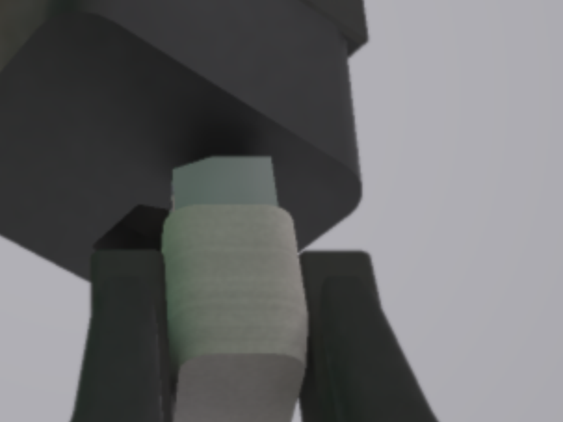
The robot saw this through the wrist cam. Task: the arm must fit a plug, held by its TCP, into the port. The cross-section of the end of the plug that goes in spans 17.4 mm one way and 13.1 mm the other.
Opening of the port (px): (150, 244)
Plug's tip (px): (217, 196)
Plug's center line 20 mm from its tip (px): (228, 318)
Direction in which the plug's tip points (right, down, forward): [0.00, -0.71, 0.70]
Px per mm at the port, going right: 6.5
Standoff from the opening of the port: 3.8 mm
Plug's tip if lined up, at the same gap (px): (148, 264)
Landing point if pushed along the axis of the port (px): (217, 177)
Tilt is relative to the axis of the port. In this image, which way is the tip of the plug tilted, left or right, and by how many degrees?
Left, 6 degrees
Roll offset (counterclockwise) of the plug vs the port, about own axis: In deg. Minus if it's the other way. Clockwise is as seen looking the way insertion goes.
34
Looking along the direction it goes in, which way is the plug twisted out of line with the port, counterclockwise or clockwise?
It's twisted 34° counterclockwise out of line.
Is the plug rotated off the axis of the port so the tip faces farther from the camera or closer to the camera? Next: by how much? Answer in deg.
5° closer
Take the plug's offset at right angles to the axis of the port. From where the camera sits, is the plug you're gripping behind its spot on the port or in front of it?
In front
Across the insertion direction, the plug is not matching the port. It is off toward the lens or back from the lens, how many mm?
Toward the lens, 15.7 mm.
